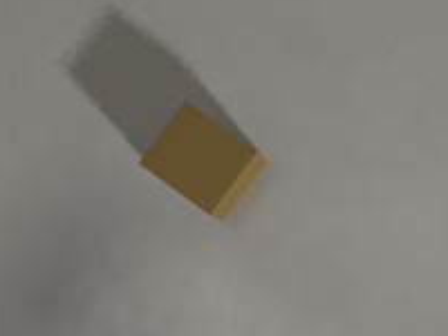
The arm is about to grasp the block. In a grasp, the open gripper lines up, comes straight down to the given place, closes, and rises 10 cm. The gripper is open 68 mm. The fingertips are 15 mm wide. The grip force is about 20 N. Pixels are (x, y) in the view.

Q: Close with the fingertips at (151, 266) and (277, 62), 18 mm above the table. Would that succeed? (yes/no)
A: yes
